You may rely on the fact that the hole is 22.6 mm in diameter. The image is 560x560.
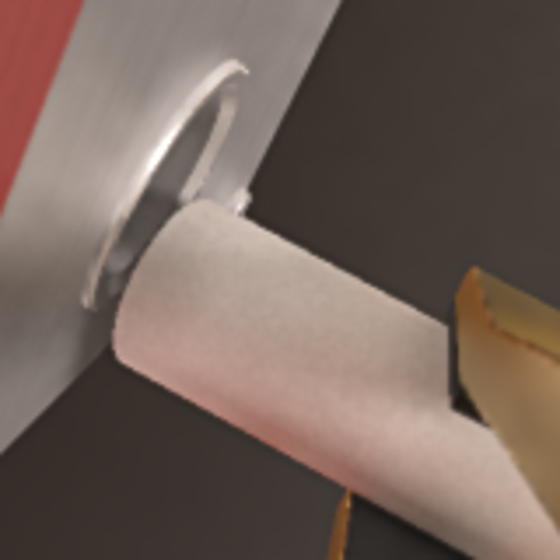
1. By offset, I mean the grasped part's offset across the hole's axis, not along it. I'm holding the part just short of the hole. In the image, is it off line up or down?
down
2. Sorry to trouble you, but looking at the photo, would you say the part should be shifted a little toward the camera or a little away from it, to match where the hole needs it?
toward
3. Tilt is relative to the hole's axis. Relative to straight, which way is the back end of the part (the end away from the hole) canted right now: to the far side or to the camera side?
Camera side
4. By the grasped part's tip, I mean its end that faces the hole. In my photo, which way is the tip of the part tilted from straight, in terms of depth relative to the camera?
Away from the camera
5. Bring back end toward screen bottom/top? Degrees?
Toward screen bottom, 3.5°
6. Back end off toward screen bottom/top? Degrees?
Toward screen top, 3.5°
